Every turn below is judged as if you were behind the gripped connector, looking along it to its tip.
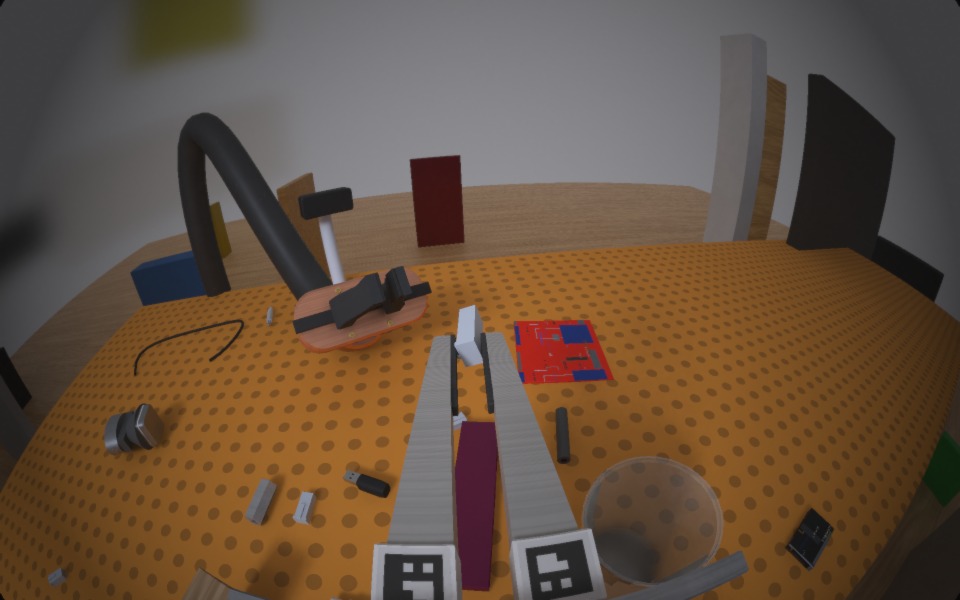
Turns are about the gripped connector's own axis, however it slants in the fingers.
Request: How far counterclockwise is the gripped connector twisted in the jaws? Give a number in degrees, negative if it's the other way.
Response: 18
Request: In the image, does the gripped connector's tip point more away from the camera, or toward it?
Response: away
